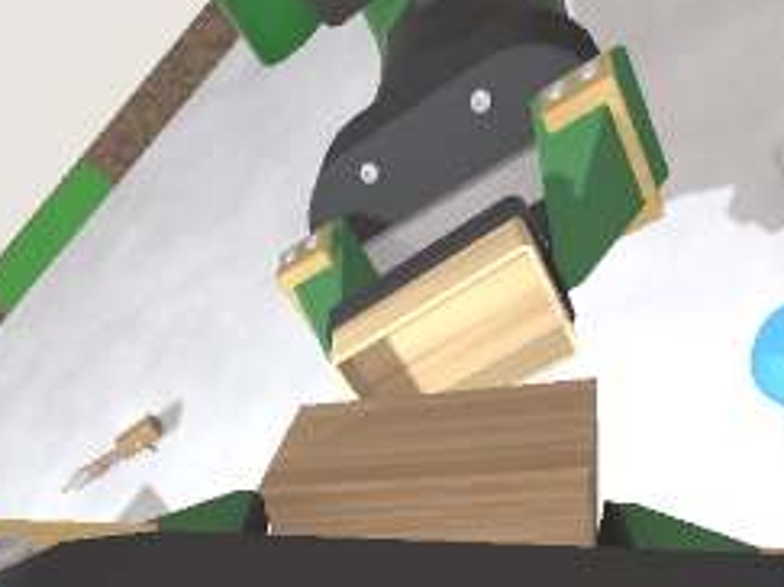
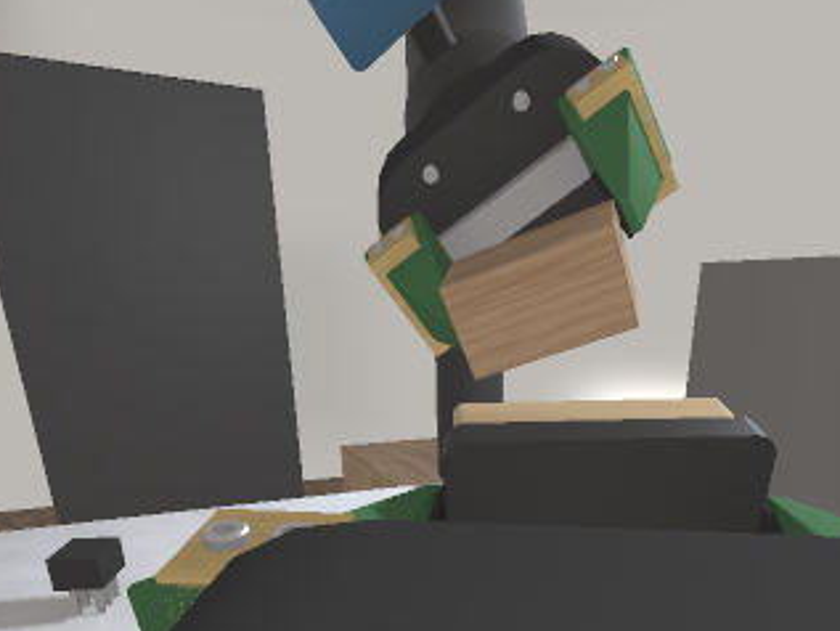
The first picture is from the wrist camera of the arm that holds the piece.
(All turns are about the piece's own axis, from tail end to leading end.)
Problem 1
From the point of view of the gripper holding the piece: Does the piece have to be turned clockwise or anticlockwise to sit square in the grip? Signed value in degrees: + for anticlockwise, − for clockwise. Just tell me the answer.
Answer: -12

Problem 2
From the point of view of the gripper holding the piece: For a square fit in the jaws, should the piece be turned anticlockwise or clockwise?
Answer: Clockwise

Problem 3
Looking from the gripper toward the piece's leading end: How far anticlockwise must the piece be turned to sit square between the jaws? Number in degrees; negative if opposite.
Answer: -12

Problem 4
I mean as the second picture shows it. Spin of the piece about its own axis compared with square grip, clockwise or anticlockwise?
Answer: Clockwise
